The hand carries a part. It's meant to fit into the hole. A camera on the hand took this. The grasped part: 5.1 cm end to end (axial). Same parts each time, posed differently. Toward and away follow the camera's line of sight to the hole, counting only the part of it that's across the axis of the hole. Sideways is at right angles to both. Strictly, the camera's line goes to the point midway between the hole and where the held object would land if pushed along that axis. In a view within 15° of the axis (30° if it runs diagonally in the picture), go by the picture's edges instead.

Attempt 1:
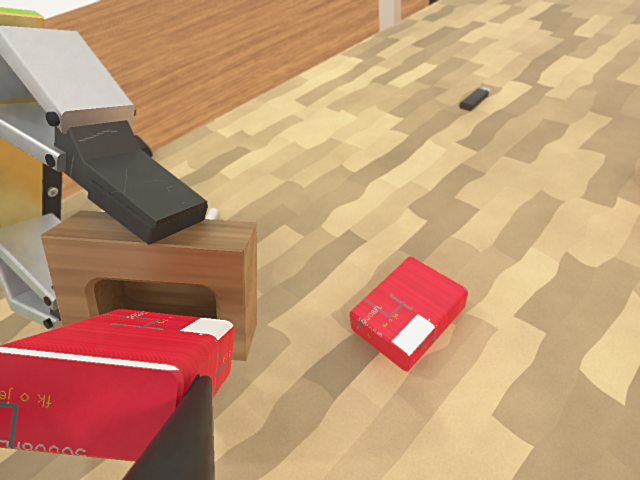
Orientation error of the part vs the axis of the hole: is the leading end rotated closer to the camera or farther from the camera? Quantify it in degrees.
farther, 23°

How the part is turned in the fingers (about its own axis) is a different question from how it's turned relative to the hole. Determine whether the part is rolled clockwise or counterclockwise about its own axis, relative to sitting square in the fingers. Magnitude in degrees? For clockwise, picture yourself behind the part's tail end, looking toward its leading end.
clockwise, 7°

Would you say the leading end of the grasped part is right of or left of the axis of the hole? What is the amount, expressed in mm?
right, 9.9 mm

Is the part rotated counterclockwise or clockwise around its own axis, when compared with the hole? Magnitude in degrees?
clockwise, 2°

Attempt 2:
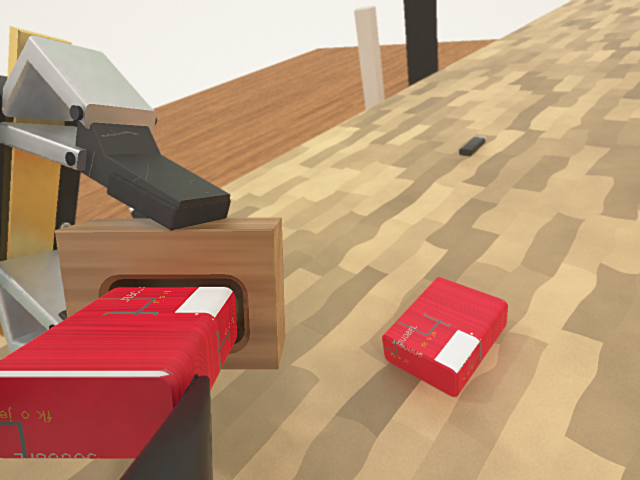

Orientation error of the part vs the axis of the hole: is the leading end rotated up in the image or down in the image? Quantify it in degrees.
0°

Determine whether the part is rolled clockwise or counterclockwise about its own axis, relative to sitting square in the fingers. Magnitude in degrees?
0°

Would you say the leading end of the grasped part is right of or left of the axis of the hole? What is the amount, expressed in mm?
0.0 mm

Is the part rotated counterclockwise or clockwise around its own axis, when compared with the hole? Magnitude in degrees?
0°

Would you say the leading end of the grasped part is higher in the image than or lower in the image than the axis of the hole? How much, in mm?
0.0 mm

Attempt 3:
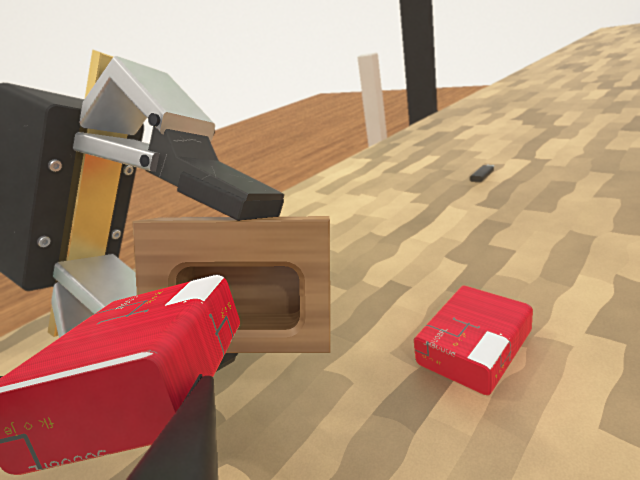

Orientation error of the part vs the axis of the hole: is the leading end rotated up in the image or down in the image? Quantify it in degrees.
up, 6°

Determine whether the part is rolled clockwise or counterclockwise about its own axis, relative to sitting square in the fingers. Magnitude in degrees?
counterclockwise, 14°

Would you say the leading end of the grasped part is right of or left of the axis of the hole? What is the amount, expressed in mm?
left, 16.9 mm

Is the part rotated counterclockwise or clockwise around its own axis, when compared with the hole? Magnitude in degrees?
counterclockwise, 14°

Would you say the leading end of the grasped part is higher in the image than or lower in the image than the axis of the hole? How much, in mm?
lower, 1.9 mm
